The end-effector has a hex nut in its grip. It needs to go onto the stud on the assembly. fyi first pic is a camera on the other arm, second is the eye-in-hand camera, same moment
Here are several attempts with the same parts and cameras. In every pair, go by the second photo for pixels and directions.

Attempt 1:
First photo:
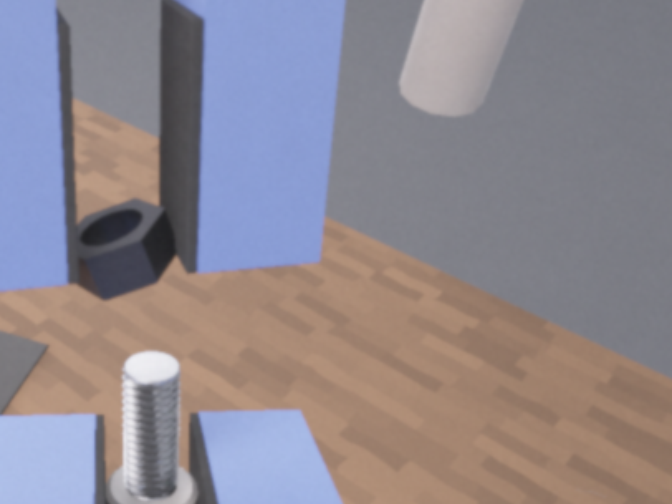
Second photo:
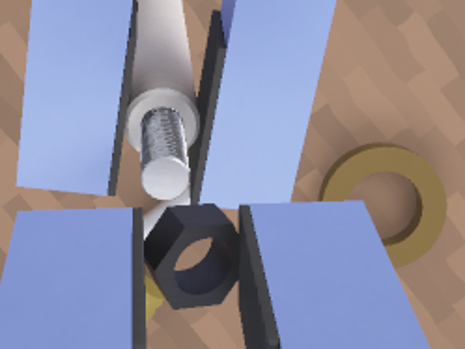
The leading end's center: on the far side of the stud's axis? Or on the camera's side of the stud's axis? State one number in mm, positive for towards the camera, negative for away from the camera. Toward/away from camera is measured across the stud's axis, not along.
-2.9

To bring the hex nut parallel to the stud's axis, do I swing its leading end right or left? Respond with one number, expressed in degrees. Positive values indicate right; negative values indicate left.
20

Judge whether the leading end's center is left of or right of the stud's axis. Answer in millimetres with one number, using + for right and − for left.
1.6
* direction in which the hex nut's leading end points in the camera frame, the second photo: [-0.37, -0.29, 0.88]

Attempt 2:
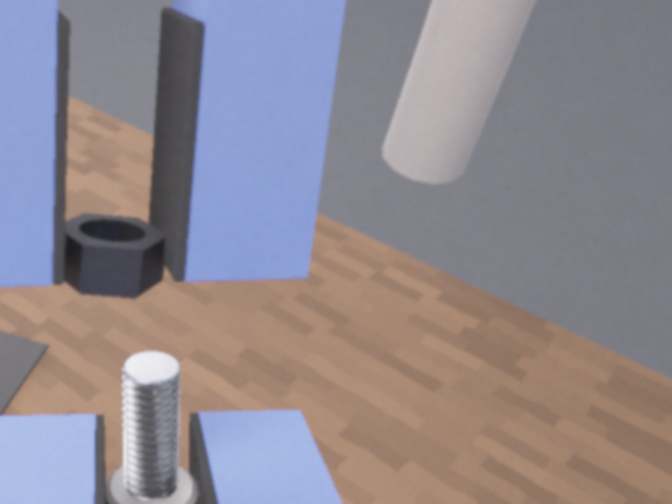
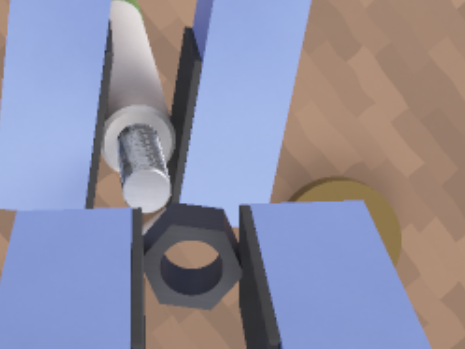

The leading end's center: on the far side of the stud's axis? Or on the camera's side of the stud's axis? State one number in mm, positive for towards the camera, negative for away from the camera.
-2.7

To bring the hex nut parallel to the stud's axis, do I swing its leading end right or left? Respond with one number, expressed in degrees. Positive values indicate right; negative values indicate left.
-8

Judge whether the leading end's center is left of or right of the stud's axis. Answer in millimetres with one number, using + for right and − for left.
3.7
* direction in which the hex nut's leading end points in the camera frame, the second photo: [0.03, -0.32, 0.95]

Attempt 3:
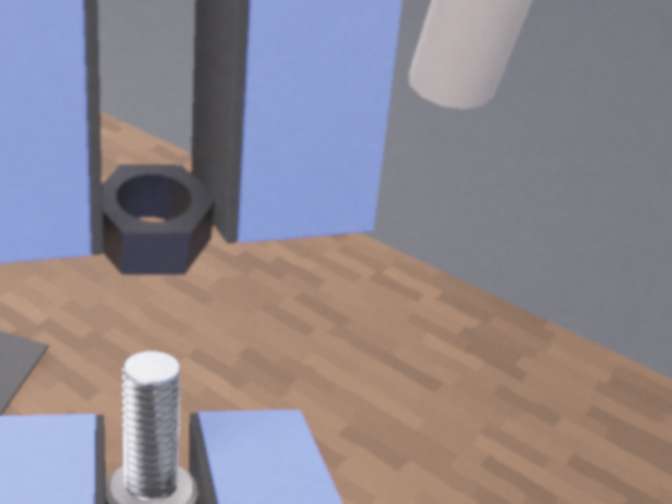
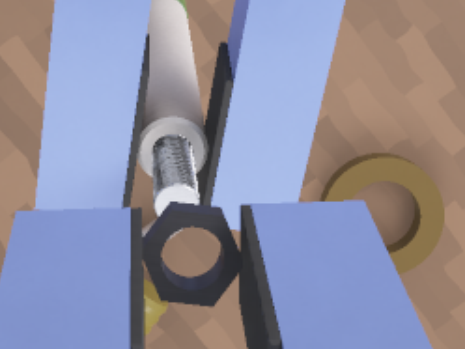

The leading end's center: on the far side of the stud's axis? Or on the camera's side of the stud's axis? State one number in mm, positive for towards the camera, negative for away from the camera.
3.3

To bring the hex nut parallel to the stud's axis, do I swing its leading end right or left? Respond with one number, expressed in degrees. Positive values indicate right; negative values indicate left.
1

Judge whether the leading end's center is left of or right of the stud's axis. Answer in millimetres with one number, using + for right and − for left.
1.1
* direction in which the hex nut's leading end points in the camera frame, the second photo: [-0.03, -0.02, 1.00]

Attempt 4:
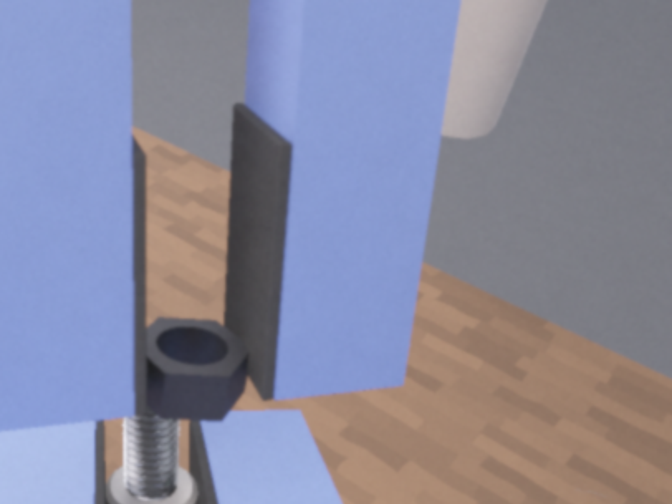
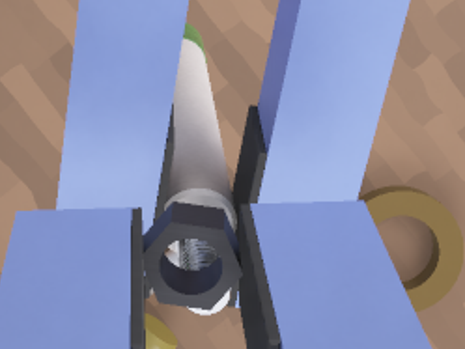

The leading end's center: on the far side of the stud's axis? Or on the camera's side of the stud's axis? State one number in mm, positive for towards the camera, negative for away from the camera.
7.9

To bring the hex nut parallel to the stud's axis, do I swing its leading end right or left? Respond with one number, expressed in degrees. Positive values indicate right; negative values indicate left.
-5

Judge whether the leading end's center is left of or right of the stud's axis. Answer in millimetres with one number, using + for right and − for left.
-0.9
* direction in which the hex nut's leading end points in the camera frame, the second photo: [0.05, -0.28, 0.96]

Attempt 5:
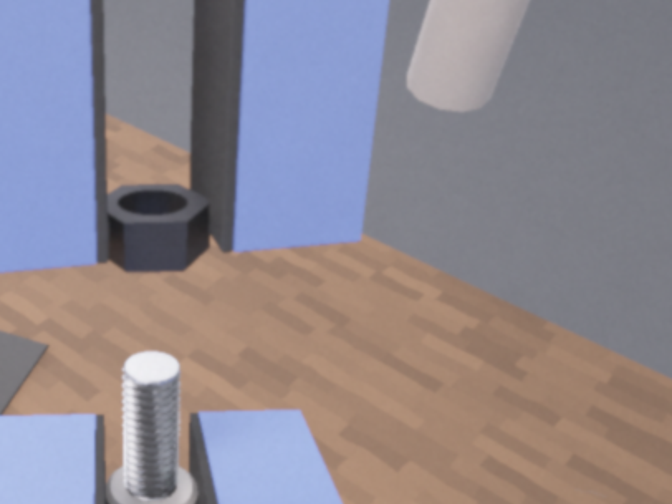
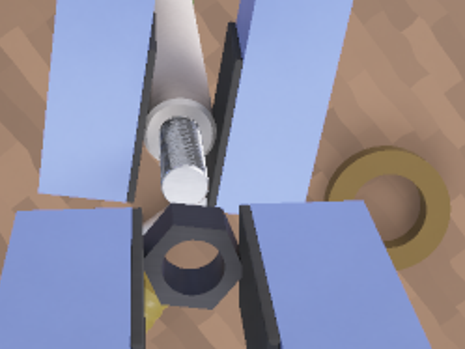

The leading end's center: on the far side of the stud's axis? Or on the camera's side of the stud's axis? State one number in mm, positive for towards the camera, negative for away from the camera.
0.0

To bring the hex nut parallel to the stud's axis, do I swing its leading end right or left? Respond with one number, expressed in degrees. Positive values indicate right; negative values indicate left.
0

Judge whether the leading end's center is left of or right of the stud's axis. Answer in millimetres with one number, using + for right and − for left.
0.0
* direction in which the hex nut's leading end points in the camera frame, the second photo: [-0.03, -0.32, 0.95]

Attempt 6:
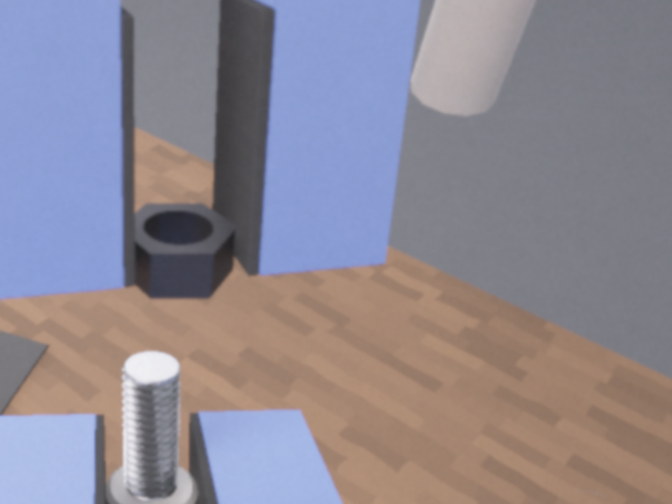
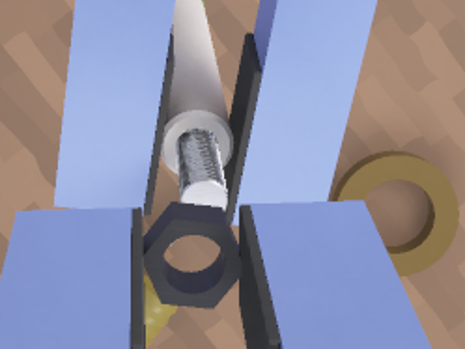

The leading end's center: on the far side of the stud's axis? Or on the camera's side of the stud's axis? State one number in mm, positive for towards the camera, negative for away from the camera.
0.9

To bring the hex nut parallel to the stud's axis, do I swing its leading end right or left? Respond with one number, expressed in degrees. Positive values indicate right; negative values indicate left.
1

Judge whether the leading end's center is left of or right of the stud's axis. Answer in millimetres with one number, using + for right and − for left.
-2.1
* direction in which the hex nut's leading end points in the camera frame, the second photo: [-0.03, -0.21, 0.98]
